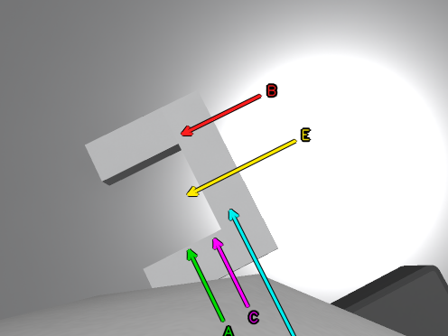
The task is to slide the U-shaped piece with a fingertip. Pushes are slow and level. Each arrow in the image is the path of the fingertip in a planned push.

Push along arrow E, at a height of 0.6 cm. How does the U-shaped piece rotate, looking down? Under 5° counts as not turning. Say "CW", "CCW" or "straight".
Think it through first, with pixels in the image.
The push goes from (294, 141) to (188, 194).
In the image, it goes mostly left.
The center of mass is at (192, 192).
The push's line passes through the center of mass.
Pushing left, through the center of mass, slides it with almost no turn.
Answer: straight
